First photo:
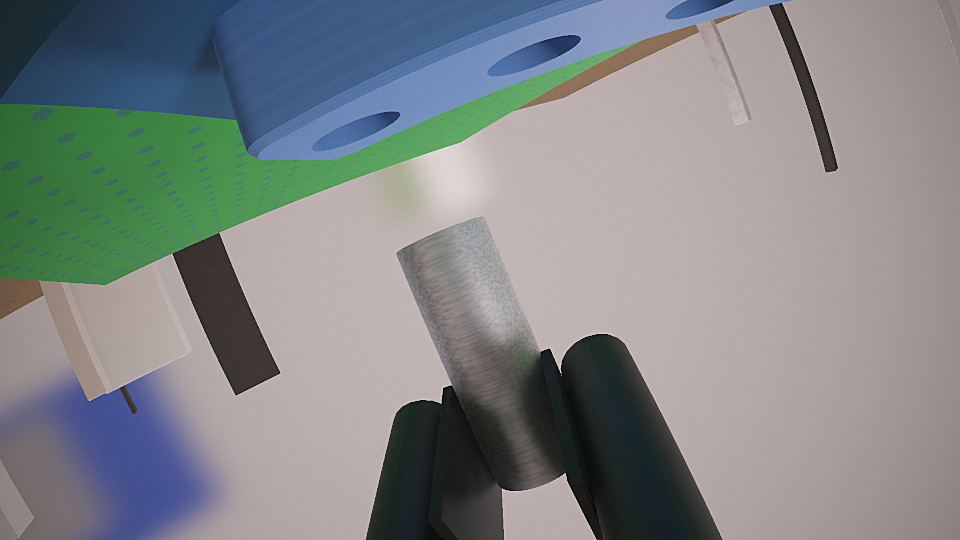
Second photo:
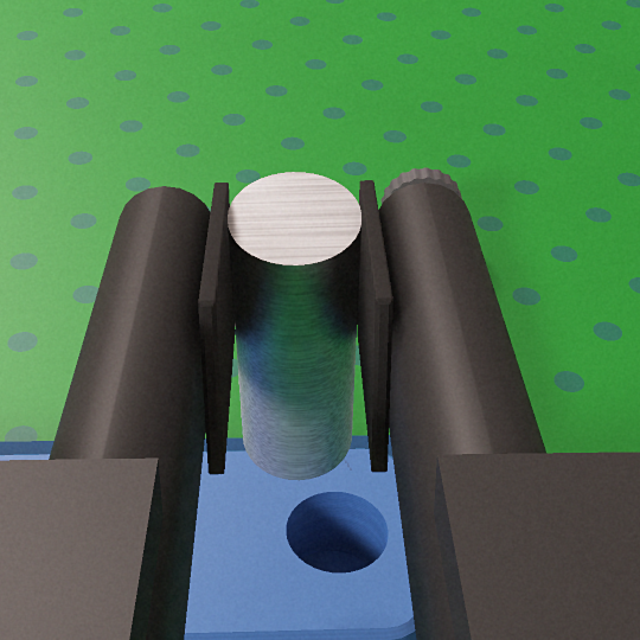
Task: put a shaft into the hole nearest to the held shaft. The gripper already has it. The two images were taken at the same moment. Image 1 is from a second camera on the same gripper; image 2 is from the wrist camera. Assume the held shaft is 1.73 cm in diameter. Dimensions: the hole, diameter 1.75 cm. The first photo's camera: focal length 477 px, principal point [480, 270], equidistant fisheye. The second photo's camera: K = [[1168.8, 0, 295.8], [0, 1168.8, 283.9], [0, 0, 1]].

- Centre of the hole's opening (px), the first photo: [355, 131]
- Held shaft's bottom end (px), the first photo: [440, 235]
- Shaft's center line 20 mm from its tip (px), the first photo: [483, 337]
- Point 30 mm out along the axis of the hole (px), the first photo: [416, 283]
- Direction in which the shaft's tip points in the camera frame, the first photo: [-0.39, -0.92, -0.02]
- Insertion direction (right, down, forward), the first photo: [-0.37, -0.92, -0.15]
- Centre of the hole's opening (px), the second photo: [337, 531]
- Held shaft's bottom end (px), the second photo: [297, 434]
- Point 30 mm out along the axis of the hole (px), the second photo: [346, 406]
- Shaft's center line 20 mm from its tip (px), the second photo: [296, 353]
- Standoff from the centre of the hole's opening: 23.5 mm
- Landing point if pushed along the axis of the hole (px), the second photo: [293, 529]
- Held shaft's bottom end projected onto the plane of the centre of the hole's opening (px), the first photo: [392, 115]
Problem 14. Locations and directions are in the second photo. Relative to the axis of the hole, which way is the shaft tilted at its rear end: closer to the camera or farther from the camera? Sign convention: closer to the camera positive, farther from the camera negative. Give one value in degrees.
8
